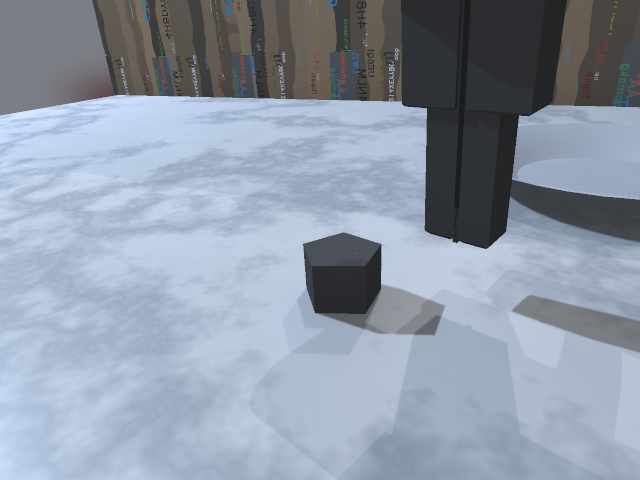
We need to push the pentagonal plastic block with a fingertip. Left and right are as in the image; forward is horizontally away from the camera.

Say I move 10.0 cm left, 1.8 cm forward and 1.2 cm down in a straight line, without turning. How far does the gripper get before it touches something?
About 4.0 cm
